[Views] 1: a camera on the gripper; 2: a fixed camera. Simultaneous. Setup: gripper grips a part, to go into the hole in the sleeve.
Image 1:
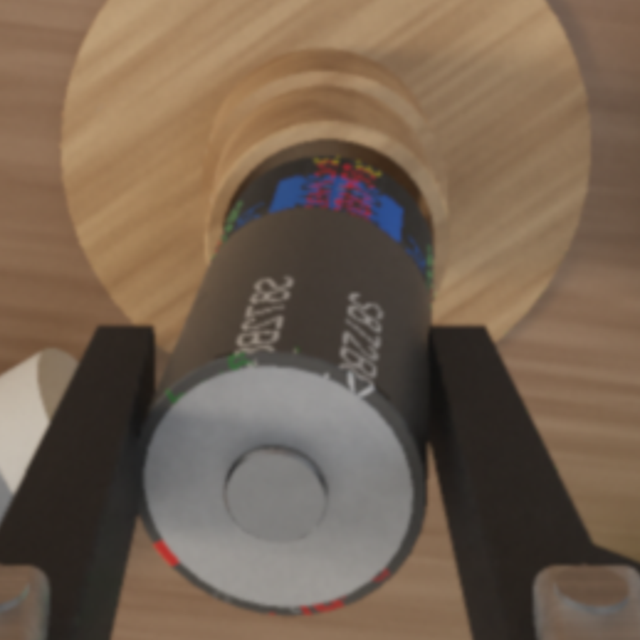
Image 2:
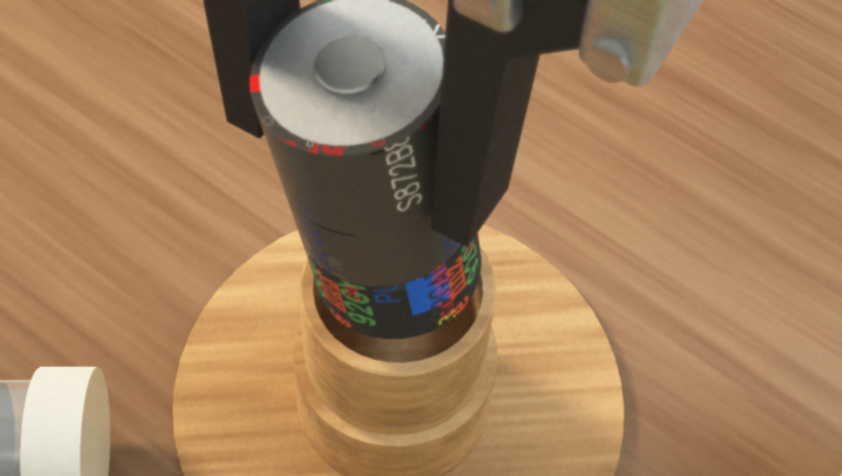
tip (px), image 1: x=327, y=255
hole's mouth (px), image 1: x=328, y=242
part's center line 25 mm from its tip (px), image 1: x=306, y=352
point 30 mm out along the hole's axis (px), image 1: x=335, y=334
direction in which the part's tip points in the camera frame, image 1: [0.11, -0.24, 0.96]
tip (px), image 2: x=398, y=266
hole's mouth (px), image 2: x=398, y=286
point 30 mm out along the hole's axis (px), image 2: x=402, y=180
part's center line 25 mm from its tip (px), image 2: x=377, y=178
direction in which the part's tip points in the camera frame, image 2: [0.11, 0.51, 0.85]
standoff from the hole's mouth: 6 mm
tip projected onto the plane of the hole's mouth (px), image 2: x=397, y=284
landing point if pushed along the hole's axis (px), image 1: x=326, y=240

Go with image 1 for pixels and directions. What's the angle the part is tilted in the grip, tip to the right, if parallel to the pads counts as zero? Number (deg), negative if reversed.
6.5

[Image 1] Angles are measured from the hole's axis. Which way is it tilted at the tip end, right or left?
right

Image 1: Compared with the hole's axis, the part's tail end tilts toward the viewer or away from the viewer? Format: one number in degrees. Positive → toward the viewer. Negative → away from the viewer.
-4.3

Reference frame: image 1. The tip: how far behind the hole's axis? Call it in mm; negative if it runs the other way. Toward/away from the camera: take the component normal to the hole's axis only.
0
